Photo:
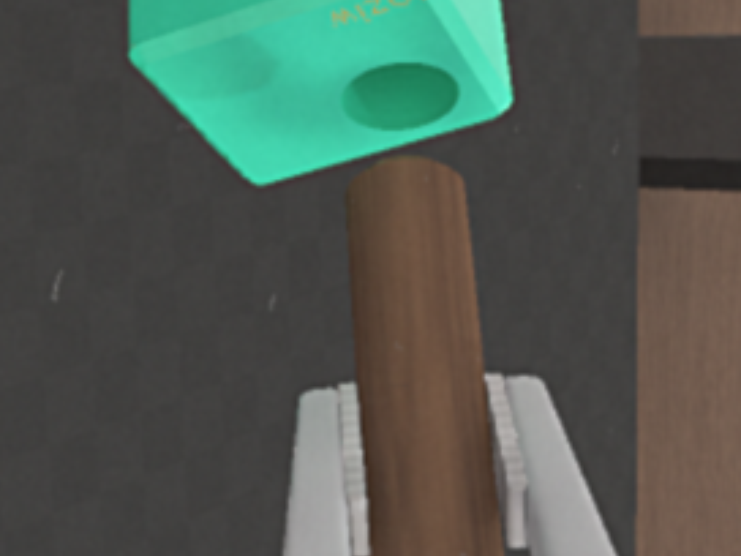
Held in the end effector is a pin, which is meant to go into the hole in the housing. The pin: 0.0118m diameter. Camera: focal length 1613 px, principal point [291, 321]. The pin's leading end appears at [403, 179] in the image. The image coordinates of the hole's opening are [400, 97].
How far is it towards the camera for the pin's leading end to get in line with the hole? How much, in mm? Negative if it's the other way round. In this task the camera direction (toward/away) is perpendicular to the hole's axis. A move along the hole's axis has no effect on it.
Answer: -1.7

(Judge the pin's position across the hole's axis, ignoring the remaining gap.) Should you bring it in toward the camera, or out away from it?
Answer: Out away from it

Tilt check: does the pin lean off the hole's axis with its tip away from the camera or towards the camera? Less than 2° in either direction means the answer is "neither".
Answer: away
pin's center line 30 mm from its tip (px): [426, 456]
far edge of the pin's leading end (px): [405, 202]
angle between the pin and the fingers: 31.0°
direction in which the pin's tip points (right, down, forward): [-0.04, -0.87, 0.49]
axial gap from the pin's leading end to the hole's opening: 10.9 mm
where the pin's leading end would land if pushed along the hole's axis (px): [395, 88]
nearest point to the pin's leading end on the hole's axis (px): [408, 188]
